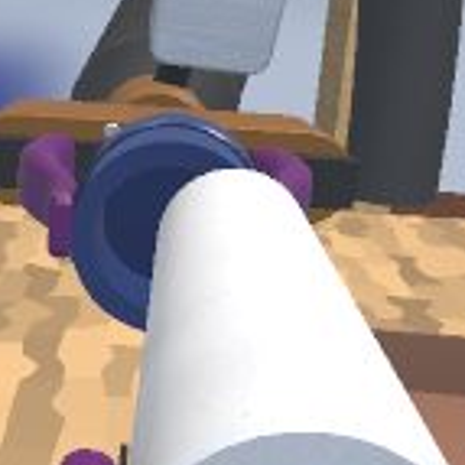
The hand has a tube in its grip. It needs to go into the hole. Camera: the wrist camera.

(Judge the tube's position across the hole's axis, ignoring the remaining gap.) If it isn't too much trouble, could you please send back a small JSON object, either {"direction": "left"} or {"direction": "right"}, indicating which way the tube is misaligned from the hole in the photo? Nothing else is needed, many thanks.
{"direction": "right"}
